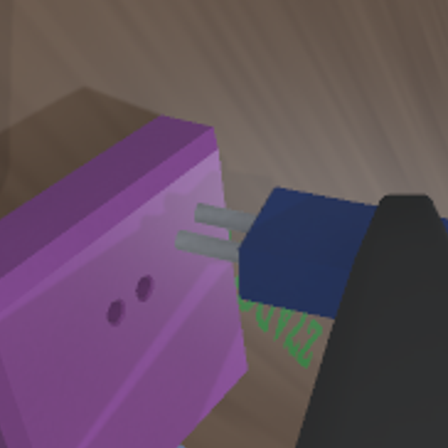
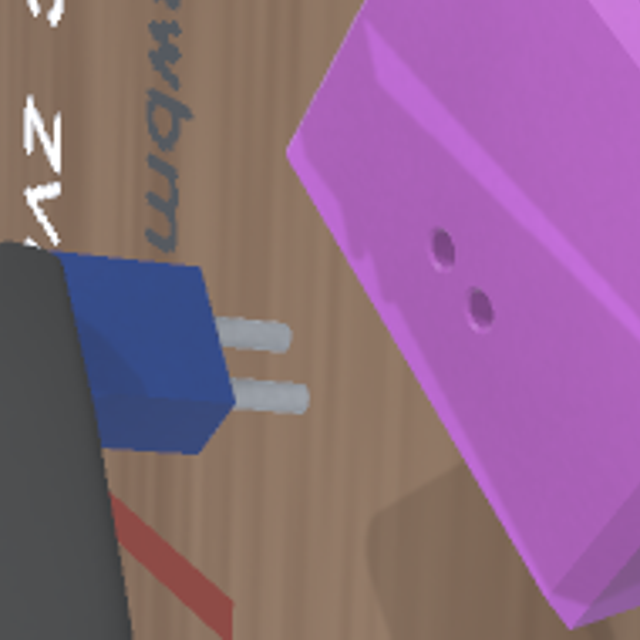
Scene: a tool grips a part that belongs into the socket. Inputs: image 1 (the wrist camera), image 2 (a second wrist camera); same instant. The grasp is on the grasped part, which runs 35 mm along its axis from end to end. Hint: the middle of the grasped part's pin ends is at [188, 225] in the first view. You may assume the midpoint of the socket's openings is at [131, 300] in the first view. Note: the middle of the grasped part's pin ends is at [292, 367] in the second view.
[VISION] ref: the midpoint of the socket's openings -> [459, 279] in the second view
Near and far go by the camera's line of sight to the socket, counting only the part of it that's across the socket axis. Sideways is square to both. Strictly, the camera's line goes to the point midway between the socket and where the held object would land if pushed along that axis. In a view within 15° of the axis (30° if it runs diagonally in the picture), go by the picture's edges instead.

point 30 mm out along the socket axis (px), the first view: [377, 382]
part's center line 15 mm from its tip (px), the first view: [332, 256]
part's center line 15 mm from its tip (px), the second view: [100, 350]
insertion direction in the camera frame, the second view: [0.87, -0.07, 0.48]
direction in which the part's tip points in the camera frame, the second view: [0.90, 0.18, 0.39]
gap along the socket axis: 8.2 mm
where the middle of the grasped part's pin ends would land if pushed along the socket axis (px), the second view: [387, 345]
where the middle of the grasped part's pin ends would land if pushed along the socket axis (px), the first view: [126, 207]

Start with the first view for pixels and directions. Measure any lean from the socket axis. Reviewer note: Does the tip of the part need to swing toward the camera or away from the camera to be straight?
The tip needs to swing 15° away from the camera.

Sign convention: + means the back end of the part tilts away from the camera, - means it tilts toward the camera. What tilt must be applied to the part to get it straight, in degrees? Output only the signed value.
-15

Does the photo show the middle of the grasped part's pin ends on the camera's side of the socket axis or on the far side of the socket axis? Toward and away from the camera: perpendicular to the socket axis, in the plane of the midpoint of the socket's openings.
camera's side

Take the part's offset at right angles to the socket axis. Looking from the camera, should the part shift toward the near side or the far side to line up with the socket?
Far side

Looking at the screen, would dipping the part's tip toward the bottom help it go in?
No

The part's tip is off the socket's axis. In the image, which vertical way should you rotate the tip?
Up

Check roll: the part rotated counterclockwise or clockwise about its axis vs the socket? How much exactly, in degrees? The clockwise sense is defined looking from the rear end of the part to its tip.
0 degrees
